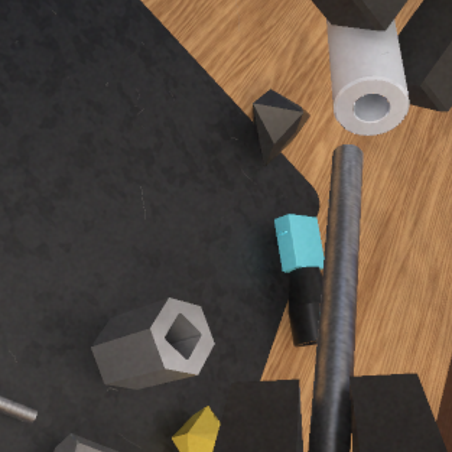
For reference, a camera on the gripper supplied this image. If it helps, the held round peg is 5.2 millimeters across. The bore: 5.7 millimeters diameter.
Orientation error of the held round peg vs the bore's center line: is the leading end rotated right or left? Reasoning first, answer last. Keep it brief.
Leading end at [348, 155]
50 mm back along its center line: [330, 428]
If it were straight, that would be at [372, 429]
The difference has a component of 41.8 px left
At about 7.95 px/mm, that's 41.8 / 7.95 = 5.3 mm
Its tail end leans asin(5.3 / 50) = 6° that way, so its leading end points right
Final answer: Right

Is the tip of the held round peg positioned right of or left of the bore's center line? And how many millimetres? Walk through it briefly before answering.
Leading end at [348, 155], bore at [371, 108]
Gap along the axis ≈ 0.4 mm
Pushed straight in, it lands at [347, 153]
Its miss has a component of 28.4 px left
Scale that way ≈ 6.06 px/mm
Offset = 28.4 / 6.06 = 4.7 mm
Final answer: 4.7 mm left

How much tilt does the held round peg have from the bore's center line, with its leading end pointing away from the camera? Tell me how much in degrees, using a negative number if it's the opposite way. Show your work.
If it were straight, the held round peg would be seen about 44° from end-on
It's seen about 43° from end-on
Its tail end leans 44 - 43 = 1° closer to the camera, so its leading end points farther from the camera
Final answer: 1

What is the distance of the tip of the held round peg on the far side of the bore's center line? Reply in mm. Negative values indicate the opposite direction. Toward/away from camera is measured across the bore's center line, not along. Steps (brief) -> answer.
Leading end at [348, 155], bore at [371, 108]
Gap along the axis ≈ 0.4 mm
Pushed straight in, it lands at [347, 153]
Its miss has a component of 42.2 px farther from the camera
Scale that way ≈ 4.54 px/mm
Offset = 42.2 / 4.54 = 9.3 mm
Final answer: 9.3

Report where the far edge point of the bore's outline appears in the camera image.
[372, 122]

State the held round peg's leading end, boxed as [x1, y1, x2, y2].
[332, 144, 363, 166]

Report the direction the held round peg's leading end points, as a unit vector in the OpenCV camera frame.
[0.07, -0.75, 0.66]

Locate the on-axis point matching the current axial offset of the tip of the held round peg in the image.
[371, 110]
